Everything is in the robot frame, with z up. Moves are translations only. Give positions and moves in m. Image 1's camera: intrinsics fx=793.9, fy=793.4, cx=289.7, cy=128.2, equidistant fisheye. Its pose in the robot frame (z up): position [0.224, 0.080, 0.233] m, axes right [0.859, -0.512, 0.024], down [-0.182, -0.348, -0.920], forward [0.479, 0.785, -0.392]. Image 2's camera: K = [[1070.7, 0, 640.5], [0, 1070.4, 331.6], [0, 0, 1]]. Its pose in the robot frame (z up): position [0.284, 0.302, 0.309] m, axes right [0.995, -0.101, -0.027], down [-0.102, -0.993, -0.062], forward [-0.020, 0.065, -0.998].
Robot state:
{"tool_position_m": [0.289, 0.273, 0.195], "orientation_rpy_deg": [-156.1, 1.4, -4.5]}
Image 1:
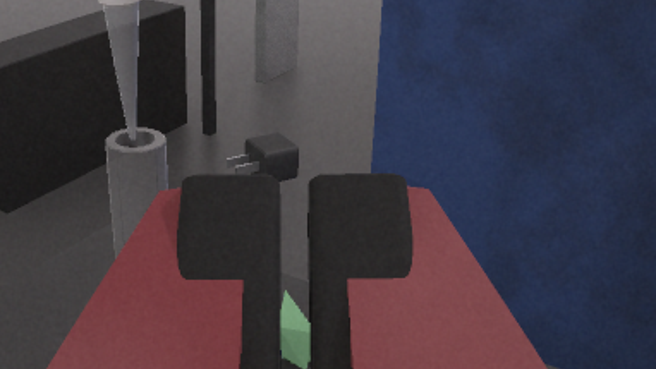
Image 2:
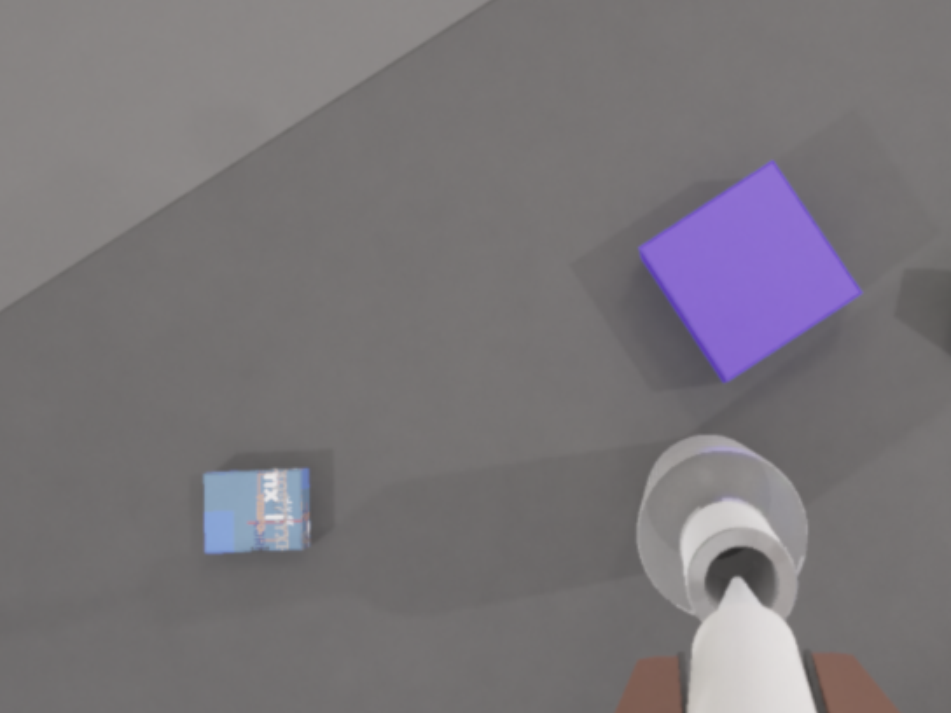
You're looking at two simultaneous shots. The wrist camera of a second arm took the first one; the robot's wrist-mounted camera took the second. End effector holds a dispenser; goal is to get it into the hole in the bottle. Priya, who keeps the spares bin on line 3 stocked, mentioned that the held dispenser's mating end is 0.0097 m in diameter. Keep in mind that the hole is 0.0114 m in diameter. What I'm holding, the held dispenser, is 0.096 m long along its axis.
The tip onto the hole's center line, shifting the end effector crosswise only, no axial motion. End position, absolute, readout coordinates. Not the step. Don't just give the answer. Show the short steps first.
Now at [0.289, 0.273, 0.195]
Move by [0.001, 0.000, 0.000]
x: 0.289 + 0.001 = 0.290
y: 0.273 + 0.000 = 0.273
z: 0.195 + 0.000 = 0.195
=> [0.290, 0.273, 0.195]
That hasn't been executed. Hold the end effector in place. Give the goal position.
[0.289, 0.273, 0.195]
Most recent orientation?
[-156.1, 1.4, -4.5]
